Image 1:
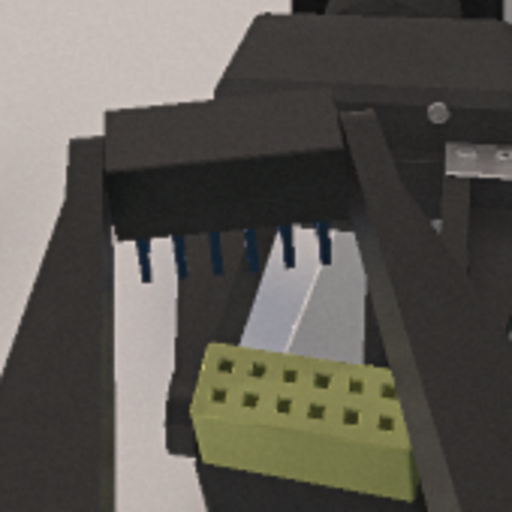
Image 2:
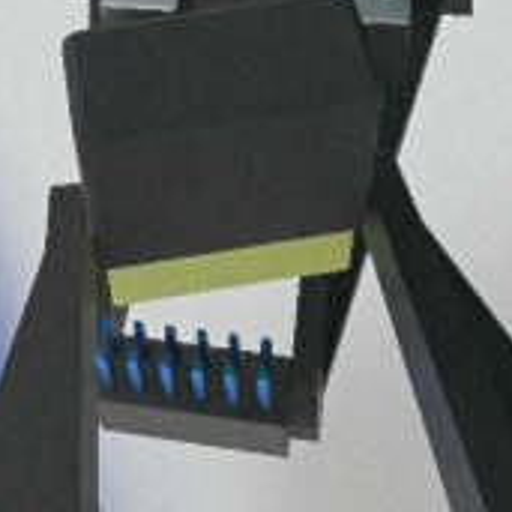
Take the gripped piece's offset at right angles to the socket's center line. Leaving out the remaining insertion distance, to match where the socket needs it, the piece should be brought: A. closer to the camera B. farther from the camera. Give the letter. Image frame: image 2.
B

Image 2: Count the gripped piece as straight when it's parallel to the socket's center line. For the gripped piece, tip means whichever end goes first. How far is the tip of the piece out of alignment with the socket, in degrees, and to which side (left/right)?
4 degrees, left

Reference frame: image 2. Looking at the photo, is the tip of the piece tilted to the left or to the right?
To the left.

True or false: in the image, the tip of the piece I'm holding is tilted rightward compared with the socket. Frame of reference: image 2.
False

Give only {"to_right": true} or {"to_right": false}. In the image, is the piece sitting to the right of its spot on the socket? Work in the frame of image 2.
{"to_right": false}

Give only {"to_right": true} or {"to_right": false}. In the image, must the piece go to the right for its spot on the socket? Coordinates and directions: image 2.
{"to_right": true}
